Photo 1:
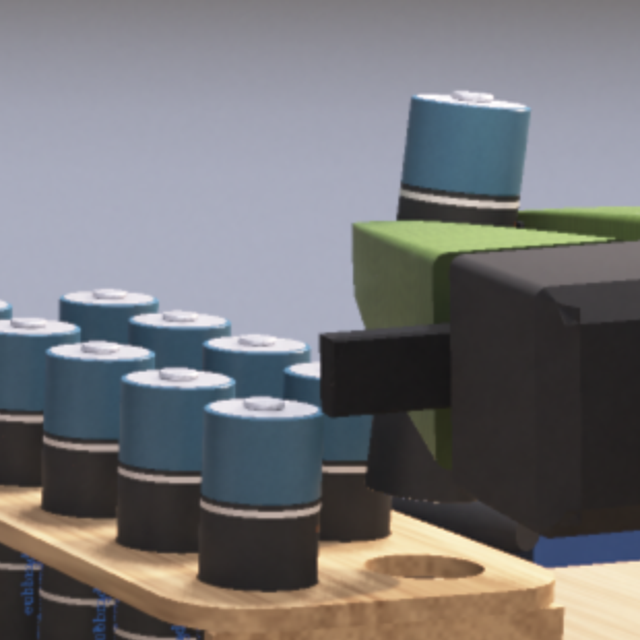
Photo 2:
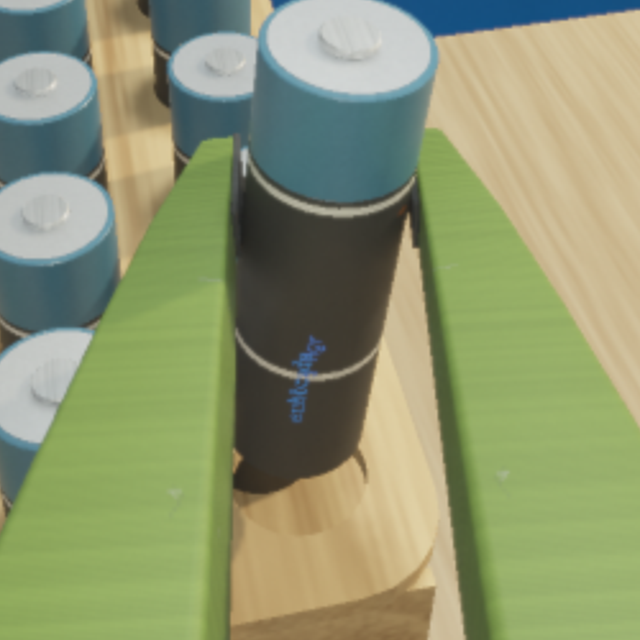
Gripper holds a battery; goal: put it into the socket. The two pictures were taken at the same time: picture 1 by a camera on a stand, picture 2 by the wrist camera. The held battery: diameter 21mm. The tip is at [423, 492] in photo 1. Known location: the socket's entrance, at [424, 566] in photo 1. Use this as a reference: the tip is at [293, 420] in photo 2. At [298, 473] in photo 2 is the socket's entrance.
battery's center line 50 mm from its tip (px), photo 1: [457, 214]
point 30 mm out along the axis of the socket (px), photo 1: [431, 401]
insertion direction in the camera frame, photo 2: [-0.04, 0.78, 0.62]
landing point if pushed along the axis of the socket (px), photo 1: [419, 566]
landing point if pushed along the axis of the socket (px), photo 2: [292, 473]
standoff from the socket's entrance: 13.6 mm
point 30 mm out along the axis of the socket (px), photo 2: [301, 348]
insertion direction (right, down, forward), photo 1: [-0.02, 0.98, 0.20]
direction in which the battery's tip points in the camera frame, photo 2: [-0.12, 0.78, 0.62]
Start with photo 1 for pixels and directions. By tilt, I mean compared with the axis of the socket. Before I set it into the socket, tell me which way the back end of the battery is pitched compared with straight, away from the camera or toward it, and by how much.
Away from the camera by 2°
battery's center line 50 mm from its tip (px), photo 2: [330, 171]
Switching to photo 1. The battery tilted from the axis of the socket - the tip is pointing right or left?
left
